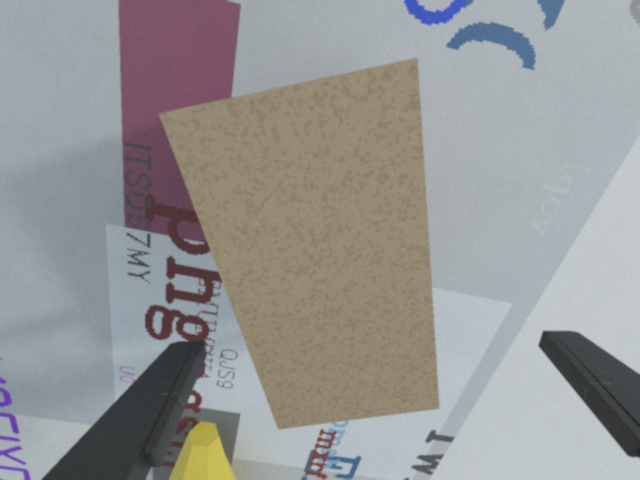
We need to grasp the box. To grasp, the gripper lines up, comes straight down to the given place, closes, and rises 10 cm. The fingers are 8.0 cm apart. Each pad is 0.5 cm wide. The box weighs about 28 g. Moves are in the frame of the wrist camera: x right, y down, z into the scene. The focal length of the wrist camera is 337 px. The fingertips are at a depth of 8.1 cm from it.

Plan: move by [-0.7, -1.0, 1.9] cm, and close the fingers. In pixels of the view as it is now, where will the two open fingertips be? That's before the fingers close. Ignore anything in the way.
[203, 293] and [473, 285]

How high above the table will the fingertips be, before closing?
1.4 cm

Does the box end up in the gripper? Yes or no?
Yes

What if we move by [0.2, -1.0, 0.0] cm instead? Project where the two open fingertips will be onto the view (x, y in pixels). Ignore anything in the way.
[213, 307] and [546, 297]
